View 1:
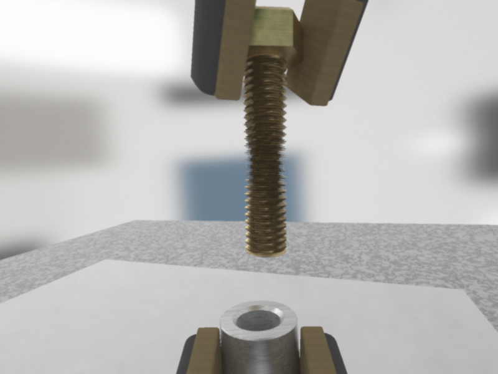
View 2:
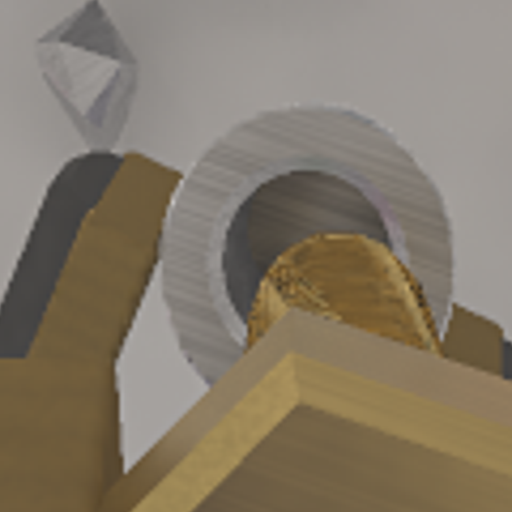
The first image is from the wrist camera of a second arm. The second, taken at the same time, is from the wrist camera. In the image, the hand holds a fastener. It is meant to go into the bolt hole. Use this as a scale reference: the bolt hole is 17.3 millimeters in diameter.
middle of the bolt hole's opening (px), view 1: (258,317)
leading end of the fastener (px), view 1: (266,251)
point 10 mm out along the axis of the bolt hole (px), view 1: (256,291)
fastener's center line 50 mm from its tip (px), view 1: (265,116)
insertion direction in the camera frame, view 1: [0.06, 1.00, 0.02]
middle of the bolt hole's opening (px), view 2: (307,262)
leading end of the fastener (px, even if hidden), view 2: (340,327)
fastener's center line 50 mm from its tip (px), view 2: (350,495)
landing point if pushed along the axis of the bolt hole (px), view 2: (342,296)
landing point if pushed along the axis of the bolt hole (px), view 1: (269,318)
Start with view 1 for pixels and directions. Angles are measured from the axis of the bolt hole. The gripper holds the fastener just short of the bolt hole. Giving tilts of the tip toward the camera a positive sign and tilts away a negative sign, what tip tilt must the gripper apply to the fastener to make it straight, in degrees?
+3.5°
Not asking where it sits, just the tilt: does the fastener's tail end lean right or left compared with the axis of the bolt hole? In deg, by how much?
right, 2.7°
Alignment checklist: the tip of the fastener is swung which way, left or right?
left
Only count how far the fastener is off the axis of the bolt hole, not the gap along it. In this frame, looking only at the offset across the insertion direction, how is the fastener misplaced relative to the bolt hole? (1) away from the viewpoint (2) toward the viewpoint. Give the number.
2
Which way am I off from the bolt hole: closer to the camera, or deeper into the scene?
Closer to the camera.
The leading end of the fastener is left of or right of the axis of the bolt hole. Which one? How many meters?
right, 0.004 m
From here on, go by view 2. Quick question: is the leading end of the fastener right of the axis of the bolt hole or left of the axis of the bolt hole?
right
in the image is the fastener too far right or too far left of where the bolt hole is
too far right
